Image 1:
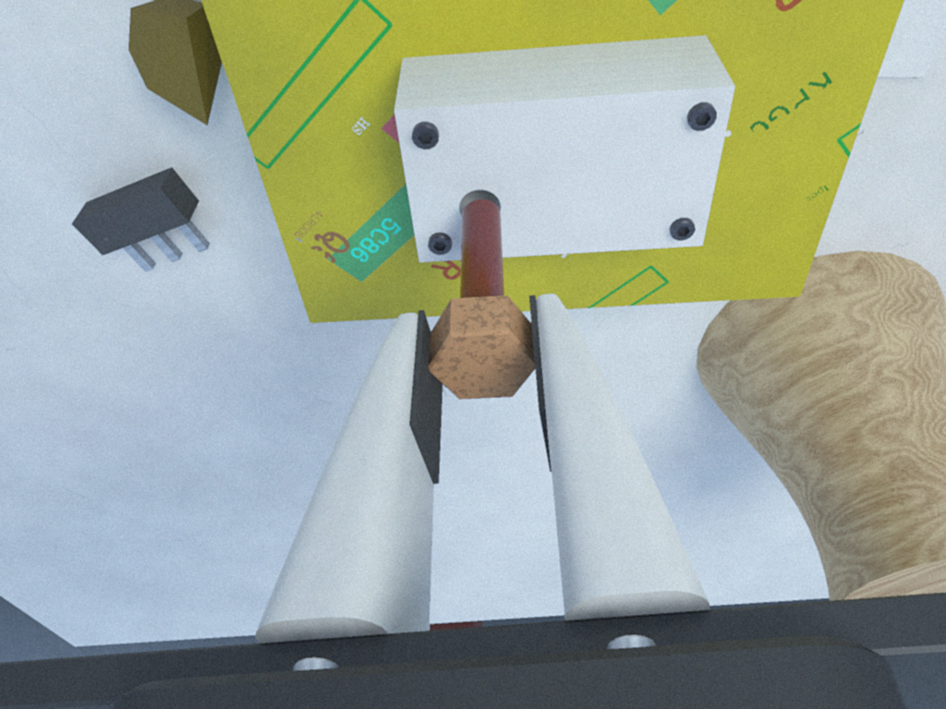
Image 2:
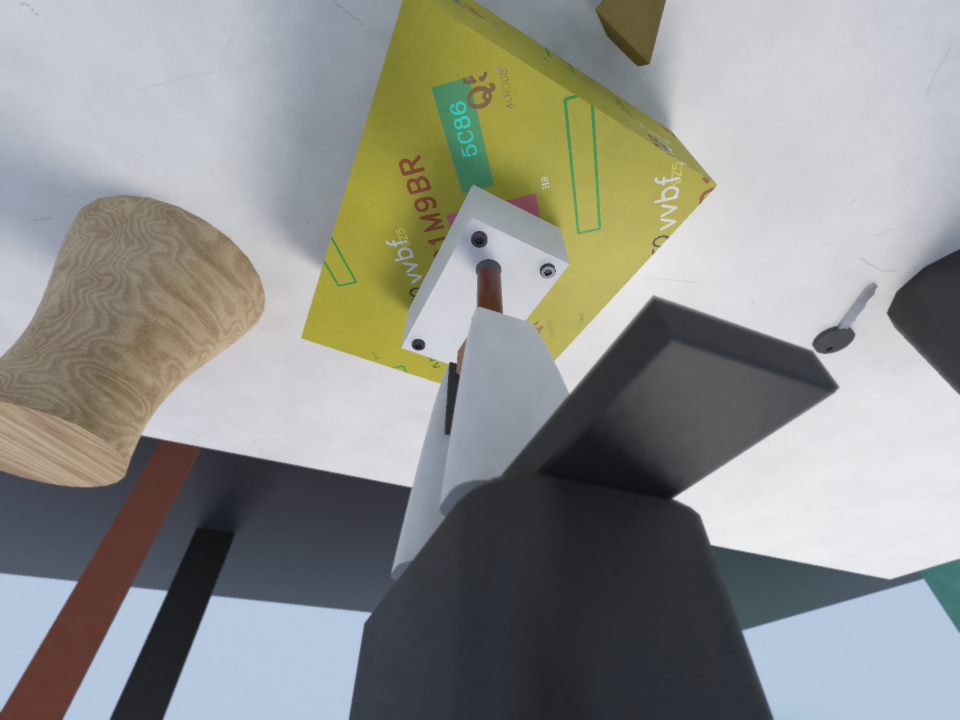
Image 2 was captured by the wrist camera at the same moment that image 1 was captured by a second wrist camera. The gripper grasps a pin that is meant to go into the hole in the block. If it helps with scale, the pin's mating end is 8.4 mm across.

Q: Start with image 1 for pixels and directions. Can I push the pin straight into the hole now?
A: Yes. It's lined up and straight, so guide it straight in.
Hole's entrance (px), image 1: [480, 207]
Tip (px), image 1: [481, 215]
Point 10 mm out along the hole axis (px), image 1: [480, 235]
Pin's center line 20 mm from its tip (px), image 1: [482, 275]
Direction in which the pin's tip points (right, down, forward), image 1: [0.00, -0.72, 0.69]
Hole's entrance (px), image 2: [488, 270]
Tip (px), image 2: [488, 277]
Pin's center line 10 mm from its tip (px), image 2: [489, 294]
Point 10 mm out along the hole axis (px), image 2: [488, 287]
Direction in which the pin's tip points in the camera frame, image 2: [0.00, -0.72, 0.69]
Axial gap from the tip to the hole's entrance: 3 mm
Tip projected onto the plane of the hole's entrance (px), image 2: [488, 271]
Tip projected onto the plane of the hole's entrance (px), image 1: [481, 206]
